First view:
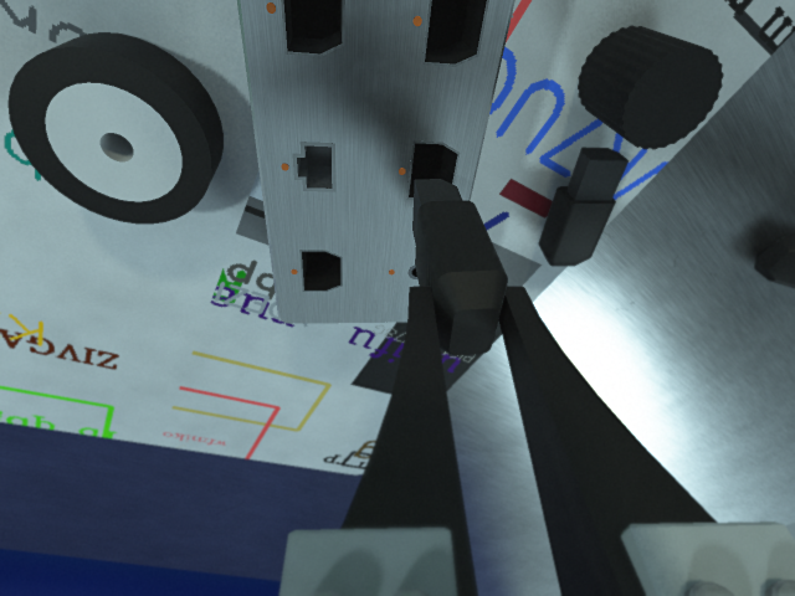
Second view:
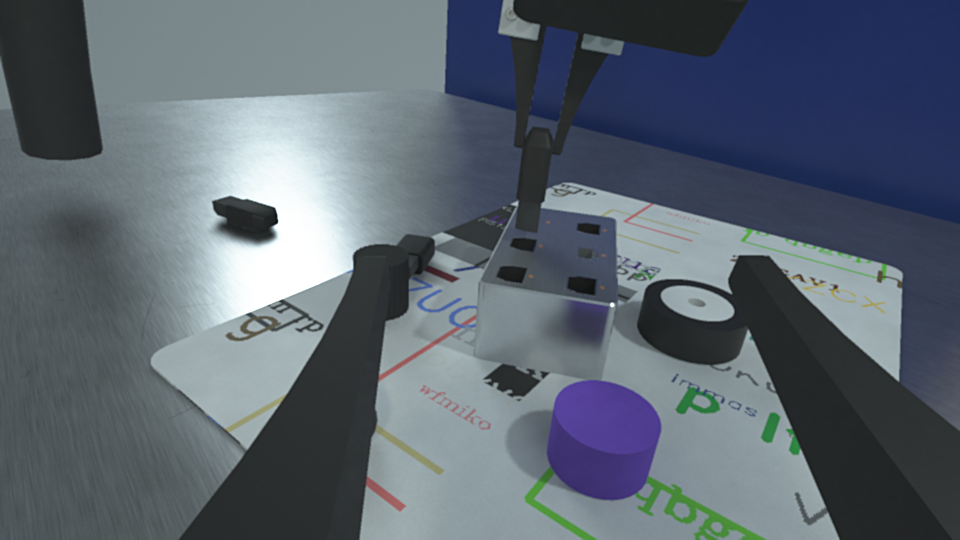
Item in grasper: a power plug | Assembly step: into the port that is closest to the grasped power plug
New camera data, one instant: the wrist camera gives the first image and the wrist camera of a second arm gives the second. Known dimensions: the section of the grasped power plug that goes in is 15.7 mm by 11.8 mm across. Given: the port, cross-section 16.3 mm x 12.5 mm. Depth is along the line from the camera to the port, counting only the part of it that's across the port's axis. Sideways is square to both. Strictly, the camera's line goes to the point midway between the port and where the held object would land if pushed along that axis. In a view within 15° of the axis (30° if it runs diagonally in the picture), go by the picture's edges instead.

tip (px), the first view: (434, 204)
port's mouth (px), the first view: (433, 172)
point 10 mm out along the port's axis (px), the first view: (439, 188)
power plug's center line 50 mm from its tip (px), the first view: (473, 332)
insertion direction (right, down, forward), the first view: [-0.11, -0.66, 0.74]
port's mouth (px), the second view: (523, 243)
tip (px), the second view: (526, 226)
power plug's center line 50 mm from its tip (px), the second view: (540, 130)
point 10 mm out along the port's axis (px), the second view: (525, 226)
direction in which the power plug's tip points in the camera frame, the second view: [-0.09, 0.89, 0.45]
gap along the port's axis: 8 mm
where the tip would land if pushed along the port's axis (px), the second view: (525, 239)
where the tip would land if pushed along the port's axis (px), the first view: (429, 191)
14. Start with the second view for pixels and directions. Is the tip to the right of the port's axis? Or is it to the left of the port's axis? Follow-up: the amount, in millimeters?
right, 1 mm
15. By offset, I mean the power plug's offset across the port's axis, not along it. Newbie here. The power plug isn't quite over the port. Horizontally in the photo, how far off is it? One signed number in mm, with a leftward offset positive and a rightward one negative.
-1 mm
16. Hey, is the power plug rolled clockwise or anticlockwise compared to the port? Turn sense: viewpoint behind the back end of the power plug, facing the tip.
anticlockwise
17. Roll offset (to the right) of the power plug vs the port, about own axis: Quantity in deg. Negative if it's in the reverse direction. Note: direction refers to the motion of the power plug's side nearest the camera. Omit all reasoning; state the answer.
4.3
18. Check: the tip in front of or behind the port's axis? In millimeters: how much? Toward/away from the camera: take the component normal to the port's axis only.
behind, 6 mm
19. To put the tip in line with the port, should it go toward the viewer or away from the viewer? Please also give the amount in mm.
toward, 6 mm
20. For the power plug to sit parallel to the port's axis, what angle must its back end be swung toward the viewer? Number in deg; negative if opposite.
0.2
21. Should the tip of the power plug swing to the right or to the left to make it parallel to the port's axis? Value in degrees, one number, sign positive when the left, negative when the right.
-1.3
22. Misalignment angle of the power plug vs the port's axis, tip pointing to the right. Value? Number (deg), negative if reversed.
-1.3
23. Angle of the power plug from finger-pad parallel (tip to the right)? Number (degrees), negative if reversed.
3.7
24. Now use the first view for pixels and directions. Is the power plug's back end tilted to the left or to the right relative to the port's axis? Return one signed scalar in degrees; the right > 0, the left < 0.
-1.3
